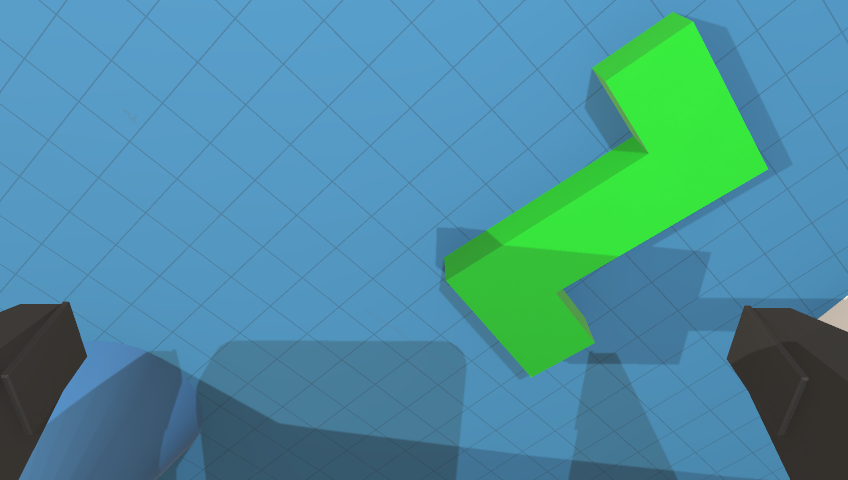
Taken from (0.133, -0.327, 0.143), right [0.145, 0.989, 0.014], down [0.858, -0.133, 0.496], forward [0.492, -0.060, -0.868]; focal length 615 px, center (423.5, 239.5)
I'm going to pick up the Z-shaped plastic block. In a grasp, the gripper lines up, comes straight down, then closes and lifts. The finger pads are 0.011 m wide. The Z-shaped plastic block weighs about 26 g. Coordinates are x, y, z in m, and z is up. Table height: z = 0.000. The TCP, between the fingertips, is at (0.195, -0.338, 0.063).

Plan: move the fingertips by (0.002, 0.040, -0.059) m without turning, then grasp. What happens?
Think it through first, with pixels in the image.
Open fingertips: (354, 165) and (792, 169)
Their height above the table: 0.004 m
Way in: clear.
The fingers overlap it by 0.007 m from their tips.
Width at the pads: 0.036 m
Once gripped, the pads press on it about 20° from head-on.
Weight: about 26 g
Center of mass: (593, 216), 0.020 m horizontally from the middle of where it's gripped
The pads can hold that.
Answer: It's held firmly, and lifts cleanly.

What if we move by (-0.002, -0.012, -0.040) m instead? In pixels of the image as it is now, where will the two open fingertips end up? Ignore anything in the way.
(108, 215) and (596, 219)

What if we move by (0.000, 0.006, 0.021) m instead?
(47, 421) and (843, 423)

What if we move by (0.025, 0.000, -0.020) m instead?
(175, 364) and (679, 365)
